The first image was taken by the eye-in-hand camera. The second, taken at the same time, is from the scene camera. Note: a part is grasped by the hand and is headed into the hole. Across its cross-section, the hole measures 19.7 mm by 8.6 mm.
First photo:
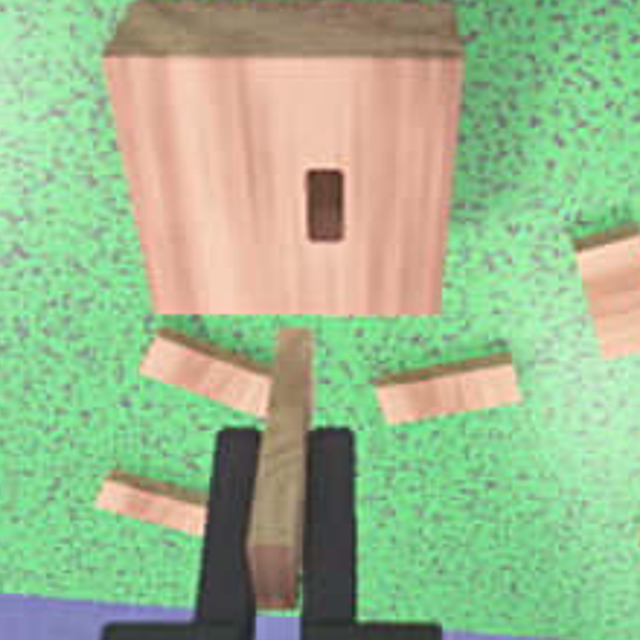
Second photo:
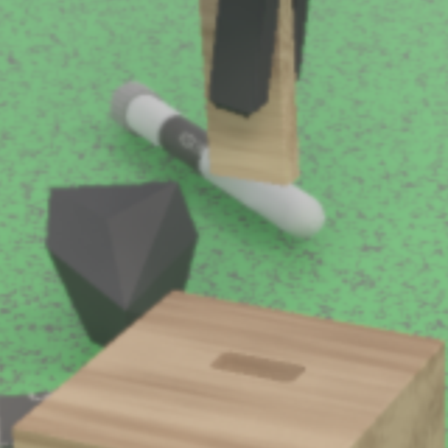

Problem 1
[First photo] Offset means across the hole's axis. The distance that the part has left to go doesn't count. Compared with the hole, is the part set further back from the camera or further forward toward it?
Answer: Further back

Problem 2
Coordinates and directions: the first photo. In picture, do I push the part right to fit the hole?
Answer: Yes
